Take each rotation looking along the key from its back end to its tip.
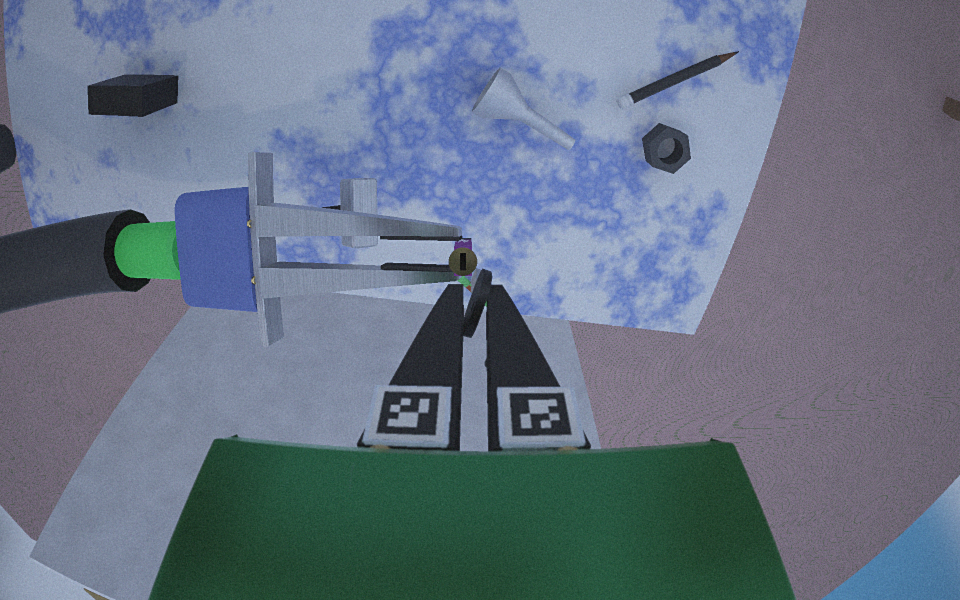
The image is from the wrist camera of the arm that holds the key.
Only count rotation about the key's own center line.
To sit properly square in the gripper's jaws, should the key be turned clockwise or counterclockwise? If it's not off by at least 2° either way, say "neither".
counterclockwise
